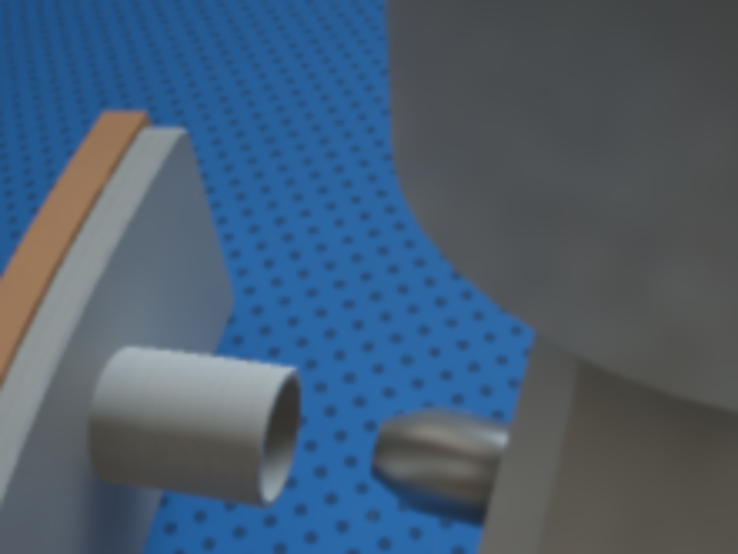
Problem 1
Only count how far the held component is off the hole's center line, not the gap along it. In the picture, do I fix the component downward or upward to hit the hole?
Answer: Fix it downward in the picture.
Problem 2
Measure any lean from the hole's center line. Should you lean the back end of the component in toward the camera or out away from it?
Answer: away
